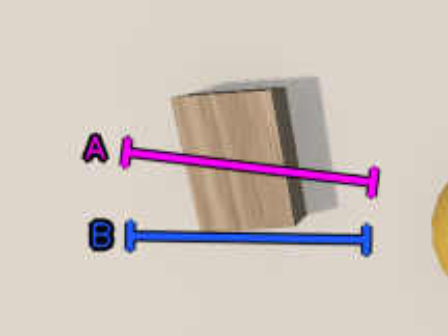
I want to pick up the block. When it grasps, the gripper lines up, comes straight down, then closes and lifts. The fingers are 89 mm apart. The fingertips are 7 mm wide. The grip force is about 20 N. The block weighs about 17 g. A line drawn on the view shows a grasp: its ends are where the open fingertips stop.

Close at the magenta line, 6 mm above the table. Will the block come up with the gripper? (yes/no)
yes
